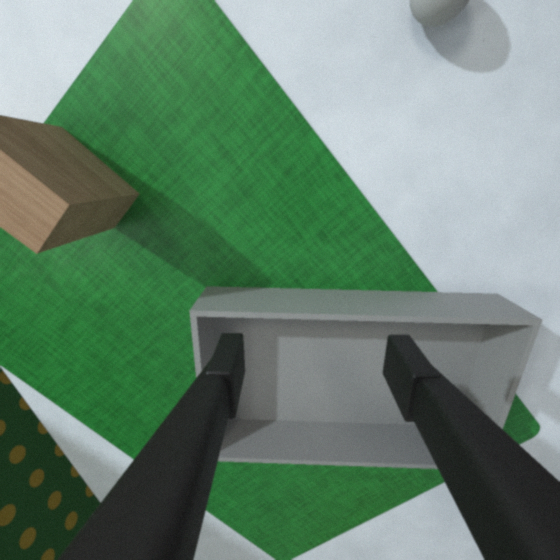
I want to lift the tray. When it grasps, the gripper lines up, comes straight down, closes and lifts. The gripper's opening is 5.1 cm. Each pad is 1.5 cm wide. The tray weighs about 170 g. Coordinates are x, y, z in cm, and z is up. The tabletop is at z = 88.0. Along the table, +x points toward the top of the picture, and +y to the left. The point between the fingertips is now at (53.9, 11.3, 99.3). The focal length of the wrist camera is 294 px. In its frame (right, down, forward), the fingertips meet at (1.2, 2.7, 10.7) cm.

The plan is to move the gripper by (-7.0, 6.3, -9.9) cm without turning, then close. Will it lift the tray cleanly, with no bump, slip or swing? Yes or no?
Yes

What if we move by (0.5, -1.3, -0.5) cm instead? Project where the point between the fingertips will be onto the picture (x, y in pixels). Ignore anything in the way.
(349, 334)

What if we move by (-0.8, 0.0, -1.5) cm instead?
(310, 349)

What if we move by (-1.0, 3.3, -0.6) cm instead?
(230, 365)

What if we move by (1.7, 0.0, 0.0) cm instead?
(316, 311)
